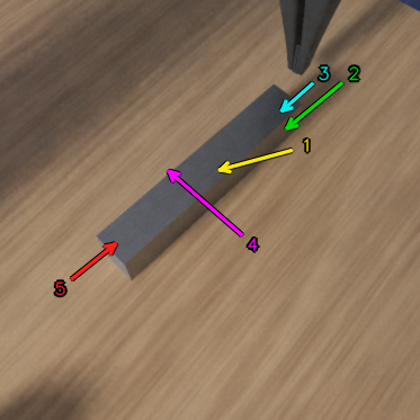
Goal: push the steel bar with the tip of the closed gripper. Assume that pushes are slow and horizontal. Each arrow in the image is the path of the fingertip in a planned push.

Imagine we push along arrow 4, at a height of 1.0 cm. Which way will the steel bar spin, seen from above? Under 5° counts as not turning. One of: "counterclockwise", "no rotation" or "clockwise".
clockwise
